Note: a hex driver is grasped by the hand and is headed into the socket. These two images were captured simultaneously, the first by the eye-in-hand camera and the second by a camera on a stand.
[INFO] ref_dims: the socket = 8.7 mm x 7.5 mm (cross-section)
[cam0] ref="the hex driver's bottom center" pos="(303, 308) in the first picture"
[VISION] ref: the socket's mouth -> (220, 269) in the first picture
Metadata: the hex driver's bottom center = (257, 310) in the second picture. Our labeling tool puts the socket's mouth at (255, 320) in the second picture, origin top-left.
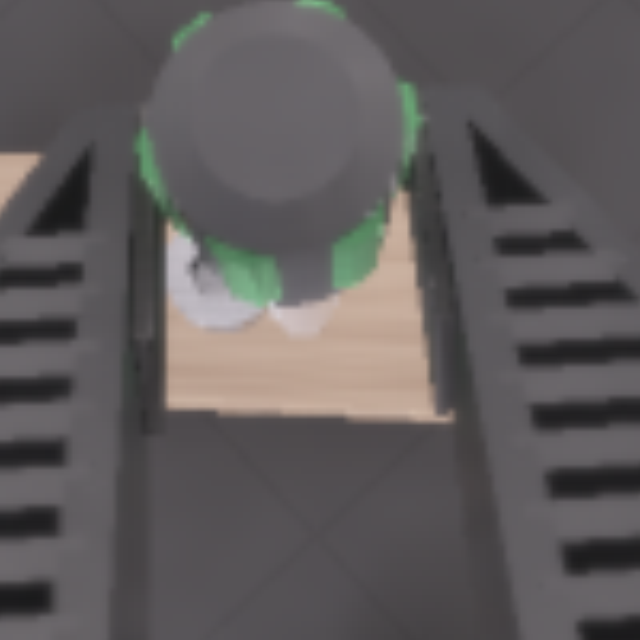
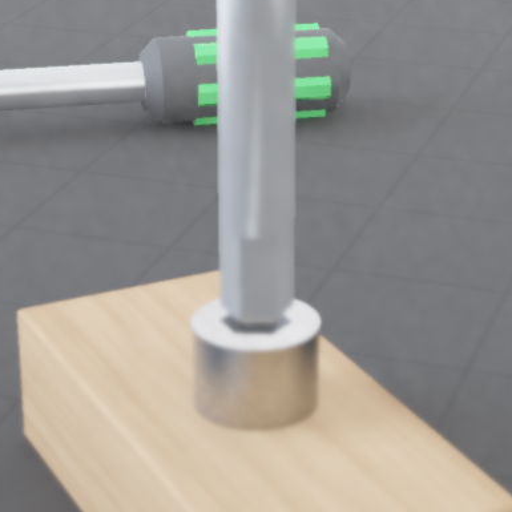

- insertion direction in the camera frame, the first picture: [-0.04, 0.15, 0.99]
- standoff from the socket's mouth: 7 mm
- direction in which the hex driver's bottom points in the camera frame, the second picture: [0.00, 0.92, 0.40]
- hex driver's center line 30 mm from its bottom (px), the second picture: (256, 39)
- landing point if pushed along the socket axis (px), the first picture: (304, 313)
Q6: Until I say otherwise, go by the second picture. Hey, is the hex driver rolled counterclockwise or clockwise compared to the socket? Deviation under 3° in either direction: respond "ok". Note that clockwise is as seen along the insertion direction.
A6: counterclockwise
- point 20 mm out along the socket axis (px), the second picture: (255, 157)
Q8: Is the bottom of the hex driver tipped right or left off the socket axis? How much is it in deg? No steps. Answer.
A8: 0.0°
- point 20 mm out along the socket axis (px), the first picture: (211, 249)
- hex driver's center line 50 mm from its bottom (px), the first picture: (296, 259)
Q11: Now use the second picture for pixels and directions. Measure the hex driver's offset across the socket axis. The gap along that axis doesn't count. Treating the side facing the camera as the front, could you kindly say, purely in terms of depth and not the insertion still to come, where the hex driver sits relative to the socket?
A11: In front of it
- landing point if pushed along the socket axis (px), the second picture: (257, 368)
